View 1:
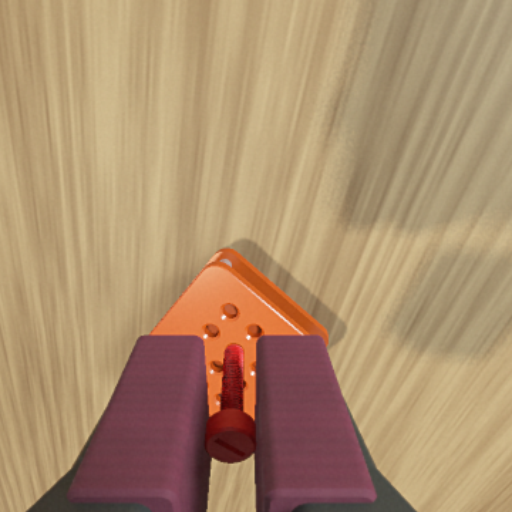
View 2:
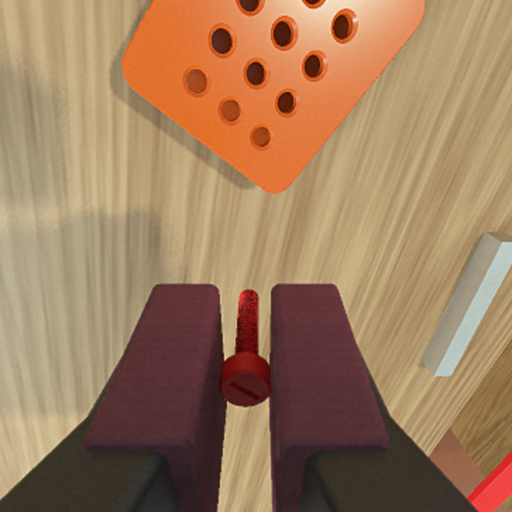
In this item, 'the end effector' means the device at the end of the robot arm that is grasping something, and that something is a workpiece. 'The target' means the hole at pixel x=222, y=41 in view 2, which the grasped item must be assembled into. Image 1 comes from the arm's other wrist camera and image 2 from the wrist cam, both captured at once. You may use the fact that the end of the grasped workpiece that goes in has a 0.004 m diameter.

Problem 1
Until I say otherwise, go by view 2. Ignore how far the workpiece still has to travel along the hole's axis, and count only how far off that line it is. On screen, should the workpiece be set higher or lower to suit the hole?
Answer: higher

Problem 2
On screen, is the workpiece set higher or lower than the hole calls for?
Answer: lower

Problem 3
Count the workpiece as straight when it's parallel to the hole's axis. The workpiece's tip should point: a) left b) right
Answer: a
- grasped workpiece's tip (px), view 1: (234, 352)
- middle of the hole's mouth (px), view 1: (257, 369)
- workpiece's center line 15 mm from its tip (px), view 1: (231, 404)
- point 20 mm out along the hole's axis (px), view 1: (248, 404)
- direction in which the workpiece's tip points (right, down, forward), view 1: [0.00, -0.54, 0.84]
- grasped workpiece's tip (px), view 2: (248, 296)
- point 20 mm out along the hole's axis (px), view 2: (232, 38)
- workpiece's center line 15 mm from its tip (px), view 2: (246, 348)
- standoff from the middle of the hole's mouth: 52.4 mm
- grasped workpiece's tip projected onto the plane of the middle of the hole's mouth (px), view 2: (222, 205)
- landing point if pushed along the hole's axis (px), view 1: (267, 261)
